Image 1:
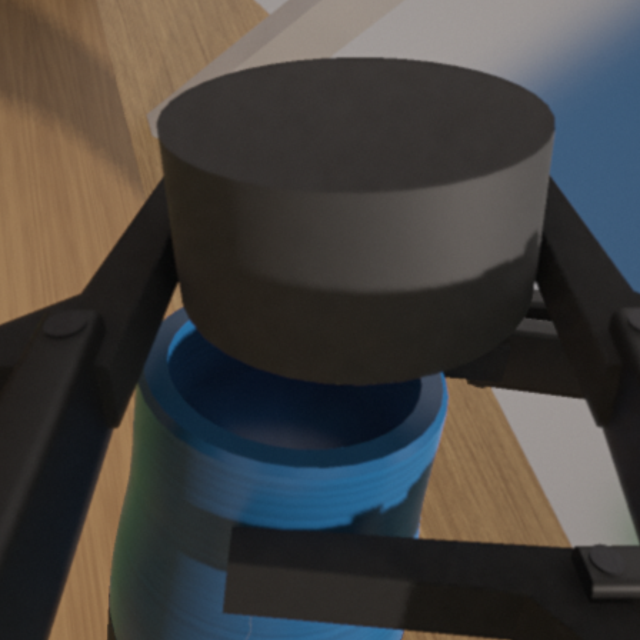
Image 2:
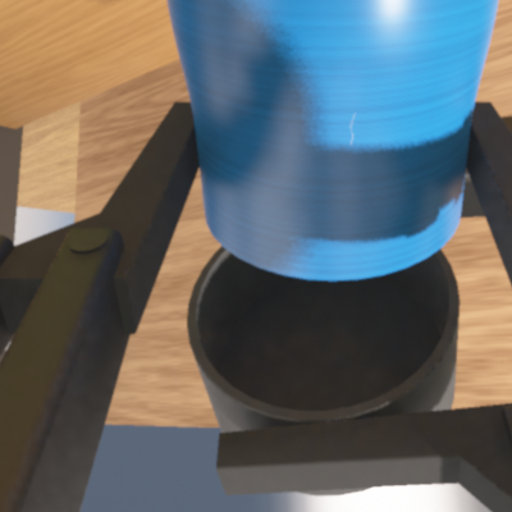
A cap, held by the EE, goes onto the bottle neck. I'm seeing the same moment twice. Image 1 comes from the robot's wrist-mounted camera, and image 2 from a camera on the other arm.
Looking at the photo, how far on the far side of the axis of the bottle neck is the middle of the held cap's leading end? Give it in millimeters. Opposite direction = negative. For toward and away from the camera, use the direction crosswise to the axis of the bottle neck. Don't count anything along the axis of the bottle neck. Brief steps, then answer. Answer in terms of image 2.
Image 2: leading end at (322, 292), bottle neck at (332, 202)
Image 1: leading end at (356, 268), bottle neck at (297, 360)
Let g be the gap along the axis, d the offset away from image 2's camera, and s the offset to the right in image 2
s ≈ -2.2 mm
In image 2 it looks 17.7 mm out along the axis: 0.85 g - 0.53 d - 0.01 s = 17.7
In image 1 it looks 6.8 mm across the axis (right is positive): -1.0 d + 0.07 s = 6.8
Solving: g = 16.5 mm, d = -7.0 mm
Answer: -7.0
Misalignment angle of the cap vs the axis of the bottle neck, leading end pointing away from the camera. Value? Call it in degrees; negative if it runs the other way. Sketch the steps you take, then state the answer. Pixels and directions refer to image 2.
Leading end at (322, 292)
20 mm back along its center line: (330, 353)
If it were straight, that would be at (322, 366)
The difference has a component of 12.1 px away from the camera
At about 3.53 px/mm, that's 12.1 / 3.53 = 3.4 mm
Its tail end leans asin(3.4 / 20) = 10° that way, so its leading end points toward the camera
Answer: -10
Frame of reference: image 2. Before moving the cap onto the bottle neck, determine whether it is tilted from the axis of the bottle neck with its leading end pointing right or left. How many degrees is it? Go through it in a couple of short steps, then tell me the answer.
Leading end at (322, 292)
20 mm back along its center line: (330, 353)
If it were straight, that would be at (322, 366)
The difference has a component of 7.9 px right
At about 4.66 px/mm, that's 7.9 / 4.66 = 1.7 mm
Its tail end leans asin(1.7 / 20) = 5° that way, so its leading end points left
Answer: 5° left
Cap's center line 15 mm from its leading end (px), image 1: (355, 181)
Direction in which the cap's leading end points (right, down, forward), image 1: [0.01, 0.89, 0.46]
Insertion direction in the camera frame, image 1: [-0.16, 0.92, 0.37]
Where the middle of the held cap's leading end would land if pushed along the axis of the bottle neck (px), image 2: (321, 222)
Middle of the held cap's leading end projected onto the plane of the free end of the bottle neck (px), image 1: (339, 357)
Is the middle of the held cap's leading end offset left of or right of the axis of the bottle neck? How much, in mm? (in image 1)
6.7 mm right
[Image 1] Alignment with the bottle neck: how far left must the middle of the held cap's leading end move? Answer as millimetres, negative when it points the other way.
+6.7
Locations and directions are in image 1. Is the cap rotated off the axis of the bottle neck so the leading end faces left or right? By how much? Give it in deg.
9° right
